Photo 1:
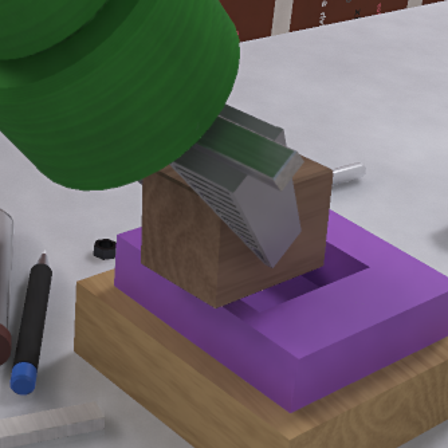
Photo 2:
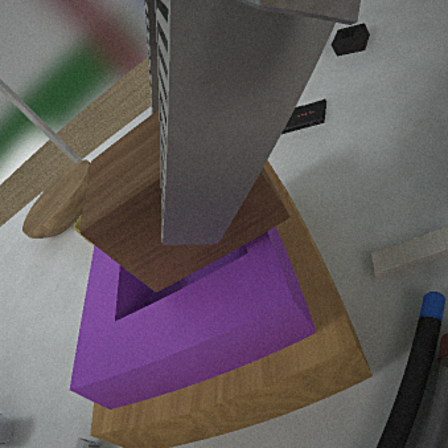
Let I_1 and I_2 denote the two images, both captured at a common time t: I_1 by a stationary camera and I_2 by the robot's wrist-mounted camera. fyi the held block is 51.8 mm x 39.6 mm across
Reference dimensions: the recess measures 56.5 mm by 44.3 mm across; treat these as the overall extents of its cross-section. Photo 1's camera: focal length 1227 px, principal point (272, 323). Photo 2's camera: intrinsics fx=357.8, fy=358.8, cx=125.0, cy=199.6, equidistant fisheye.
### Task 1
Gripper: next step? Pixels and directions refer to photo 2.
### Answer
Swing the held block's tail end 3.5° away from the viewer, pivoting on its leading end. Move the held block 17.7 mm to the left and 8.7 mm away from the viewer. Then guide it straight in.
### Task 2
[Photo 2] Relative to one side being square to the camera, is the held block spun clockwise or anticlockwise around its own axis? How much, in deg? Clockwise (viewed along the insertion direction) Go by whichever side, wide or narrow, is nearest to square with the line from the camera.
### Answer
18.0° clockwise
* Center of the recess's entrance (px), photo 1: (274, 261)
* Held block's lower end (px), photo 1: (232, 266)
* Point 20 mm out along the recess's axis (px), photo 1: (281, 213)
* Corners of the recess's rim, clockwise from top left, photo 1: (176, 256), (287, 217), (370, 267), (259, 312)
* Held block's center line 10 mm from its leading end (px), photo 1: (234, 241)
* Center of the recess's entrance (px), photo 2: (173, 248)
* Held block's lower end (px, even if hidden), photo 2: (211, 219)
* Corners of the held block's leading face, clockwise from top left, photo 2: (154, 220), (254, 155), (288, 218), (159, 290)
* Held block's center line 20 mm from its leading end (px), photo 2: (179, 185)
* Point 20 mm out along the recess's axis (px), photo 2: (140, 216)
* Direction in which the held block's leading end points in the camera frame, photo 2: [0.66, 0.61, 0.45]
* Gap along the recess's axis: 3.4 mm
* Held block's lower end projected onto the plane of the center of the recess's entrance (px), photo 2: (216, 225)
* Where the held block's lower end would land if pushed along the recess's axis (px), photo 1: (231, 275)
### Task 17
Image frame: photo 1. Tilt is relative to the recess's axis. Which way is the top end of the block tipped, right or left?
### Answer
It's tipped left.
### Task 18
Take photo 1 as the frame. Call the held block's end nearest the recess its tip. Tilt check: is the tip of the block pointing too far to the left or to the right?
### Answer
right
